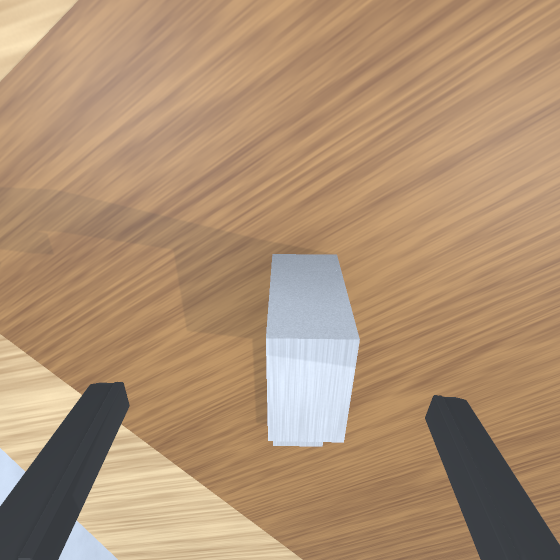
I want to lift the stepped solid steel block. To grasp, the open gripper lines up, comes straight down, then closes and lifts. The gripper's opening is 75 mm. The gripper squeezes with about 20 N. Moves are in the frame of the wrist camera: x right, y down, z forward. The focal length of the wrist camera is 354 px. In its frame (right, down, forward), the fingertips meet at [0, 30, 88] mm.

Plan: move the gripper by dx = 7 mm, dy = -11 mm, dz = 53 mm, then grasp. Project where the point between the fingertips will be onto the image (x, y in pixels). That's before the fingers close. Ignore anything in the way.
[295, 326]

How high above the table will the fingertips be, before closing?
14 mm

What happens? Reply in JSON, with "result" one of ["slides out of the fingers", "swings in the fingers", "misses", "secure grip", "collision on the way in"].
{"result": "secure grip"}
